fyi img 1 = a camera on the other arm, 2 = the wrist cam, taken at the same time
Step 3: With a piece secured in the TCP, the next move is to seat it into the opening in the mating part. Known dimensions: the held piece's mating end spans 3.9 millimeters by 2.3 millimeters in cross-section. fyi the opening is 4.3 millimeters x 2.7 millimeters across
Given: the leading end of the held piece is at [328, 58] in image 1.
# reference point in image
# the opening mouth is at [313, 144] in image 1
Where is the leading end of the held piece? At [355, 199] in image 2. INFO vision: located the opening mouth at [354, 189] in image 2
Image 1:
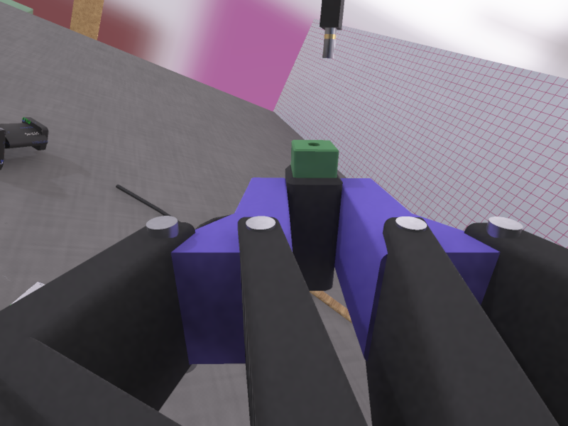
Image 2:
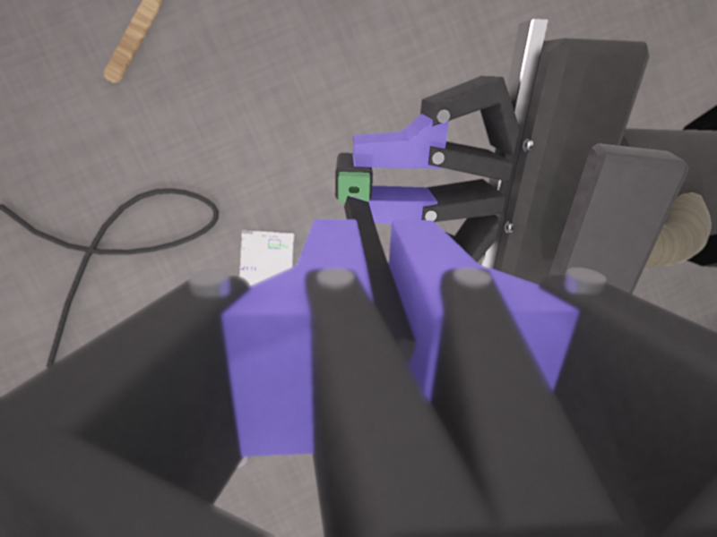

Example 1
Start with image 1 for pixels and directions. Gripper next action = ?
Swing the piece's tail end 3 deg away from the camera, pivoting on its tip. Turn it 16 deg counterclockwise, as seen from its tail end. Shift the piece 2 mm left. Then push it straight in.

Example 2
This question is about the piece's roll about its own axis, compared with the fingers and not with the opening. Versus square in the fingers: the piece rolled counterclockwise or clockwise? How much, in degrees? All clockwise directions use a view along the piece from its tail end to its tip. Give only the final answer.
16 deg clockwise
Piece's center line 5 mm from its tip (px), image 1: [330, 31]
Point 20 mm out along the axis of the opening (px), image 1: [318, 51]
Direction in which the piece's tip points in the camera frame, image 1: [-0.04, 0.89, 0.45]
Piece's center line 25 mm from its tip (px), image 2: [361, 224]
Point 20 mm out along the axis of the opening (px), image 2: [354, 206]
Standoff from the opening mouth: 19 mm
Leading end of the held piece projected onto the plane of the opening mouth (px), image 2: [354, 184]
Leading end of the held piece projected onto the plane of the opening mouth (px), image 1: [322, 144]
